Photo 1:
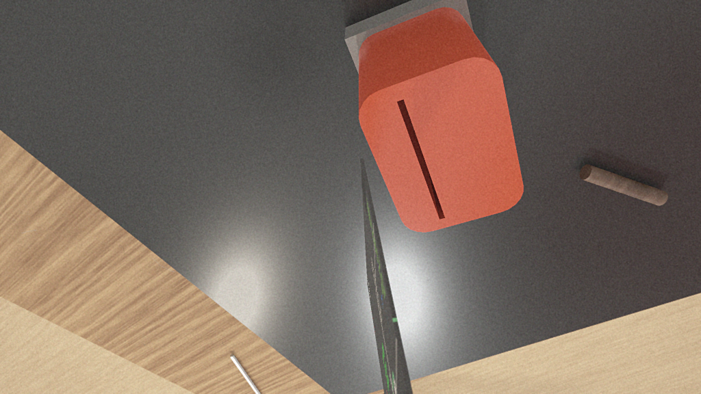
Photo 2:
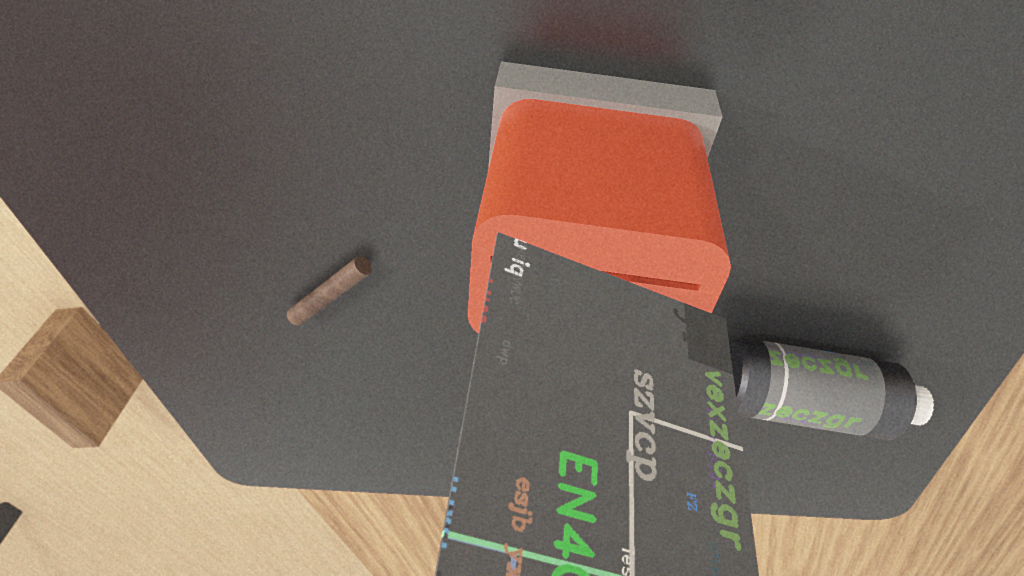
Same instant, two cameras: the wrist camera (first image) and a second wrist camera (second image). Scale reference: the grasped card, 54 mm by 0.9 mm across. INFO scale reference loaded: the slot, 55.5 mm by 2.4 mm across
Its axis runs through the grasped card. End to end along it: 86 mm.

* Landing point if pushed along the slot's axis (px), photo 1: (364, 182)
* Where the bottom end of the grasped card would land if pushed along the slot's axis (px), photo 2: (614, 203)
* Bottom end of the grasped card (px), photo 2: (616, 277)
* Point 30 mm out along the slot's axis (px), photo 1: (434, 218)
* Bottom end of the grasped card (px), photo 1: (365, 227)
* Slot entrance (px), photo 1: (423, 165)
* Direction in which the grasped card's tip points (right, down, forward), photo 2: [0.11, -0.76, 0.64]
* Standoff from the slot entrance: 26 mm

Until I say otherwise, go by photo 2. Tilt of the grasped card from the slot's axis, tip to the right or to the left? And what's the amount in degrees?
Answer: 1° right

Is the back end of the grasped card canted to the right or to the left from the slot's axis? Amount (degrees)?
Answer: 1° left

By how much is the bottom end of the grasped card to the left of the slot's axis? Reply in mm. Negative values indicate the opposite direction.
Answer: -5

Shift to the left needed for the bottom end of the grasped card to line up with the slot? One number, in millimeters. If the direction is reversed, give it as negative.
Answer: 5

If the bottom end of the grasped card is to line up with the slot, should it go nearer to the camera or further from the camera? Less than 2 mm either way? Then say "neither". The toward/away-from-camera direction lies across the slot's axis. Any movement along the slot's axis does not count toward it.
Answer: Further

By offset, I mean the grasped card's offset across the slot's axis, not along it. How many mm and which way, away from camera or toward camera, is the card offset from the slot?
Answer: 22 mm toward the camera.

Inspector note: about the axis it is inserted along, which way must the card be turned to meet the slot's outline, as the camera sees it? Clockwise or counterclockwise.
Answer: counterclockwise

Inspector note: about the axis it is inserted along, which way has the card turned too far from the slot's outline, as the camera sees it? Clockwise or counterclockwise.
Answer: clockwise
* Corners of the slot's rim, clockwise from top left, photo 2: (490, 255), (700, 284), (697, 290), (490, 262)
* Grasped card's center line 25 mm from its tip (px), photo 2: (615, 380)
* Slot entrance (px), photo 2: (594, 273)
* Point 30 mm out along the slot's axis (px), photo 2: (593, 361)
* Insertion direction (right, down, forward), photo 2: [0.10, -0.69, 0.71]

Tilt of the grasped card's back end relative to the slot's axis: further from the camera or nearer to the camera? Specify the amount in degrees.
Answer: 6° further
